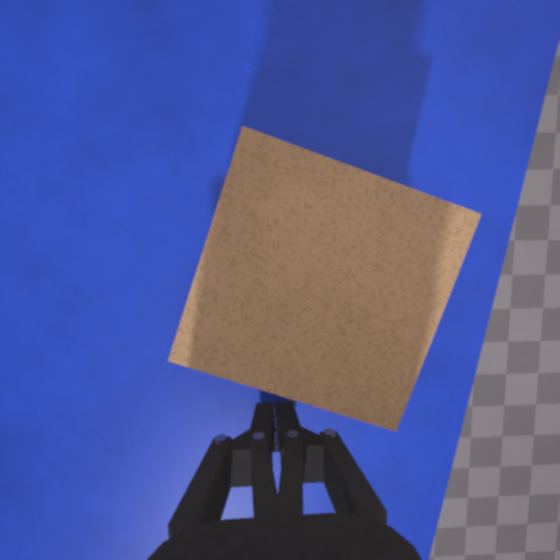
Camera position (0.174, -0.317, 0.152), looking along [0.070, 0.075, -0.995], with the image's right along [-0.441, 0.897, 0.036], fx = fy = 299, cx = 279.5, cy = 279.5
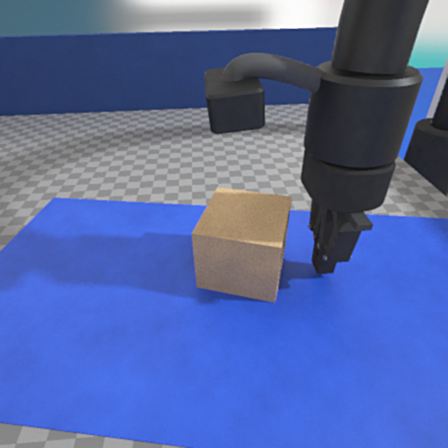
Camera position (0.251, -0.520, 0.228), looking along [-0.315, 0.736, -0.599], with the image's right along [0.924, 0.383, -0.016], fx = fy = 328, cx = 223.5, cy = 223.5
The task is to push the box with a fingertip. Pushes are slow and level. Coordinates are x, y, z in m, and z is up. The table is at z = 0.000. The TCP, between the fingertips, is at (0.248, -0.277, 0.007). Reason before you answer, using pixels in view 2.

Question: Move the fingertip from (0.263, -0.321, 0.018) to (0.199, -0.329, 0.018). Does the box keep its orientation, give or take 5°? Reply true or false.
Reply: Center of mass: (244, 241)
Path: (334, 297) to (256, 282)
Looking along the push, its line passes 0.035 m left of the center of mass.
Pushing on the left turns it clockwise.
Answer: false
